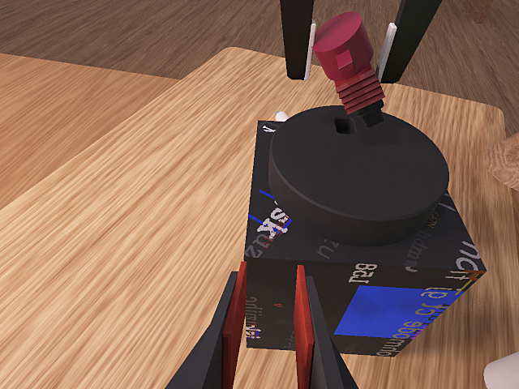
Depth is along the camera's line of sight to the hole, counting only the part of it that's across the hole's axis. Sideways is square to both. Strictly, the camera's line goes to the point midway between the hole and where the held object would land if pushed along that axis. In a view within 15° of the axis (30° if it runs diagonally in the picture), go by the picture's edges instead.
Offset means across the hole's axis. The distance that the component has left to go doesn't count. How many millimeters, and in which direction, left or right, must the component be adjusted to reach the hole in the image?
11 mm, left
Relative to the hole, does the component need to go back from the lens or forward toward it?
Back from the lens, 8 mm.
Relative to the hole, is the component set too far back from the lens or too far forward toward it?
Too far forward toward the lens, 8 mm.
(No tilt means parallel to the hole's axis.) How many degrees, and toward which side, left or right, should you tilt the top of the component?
32 degrees, right
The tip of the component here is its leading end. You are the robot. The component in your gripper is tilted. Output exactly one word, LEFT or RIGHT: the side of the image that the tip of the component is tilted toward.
RIGHT
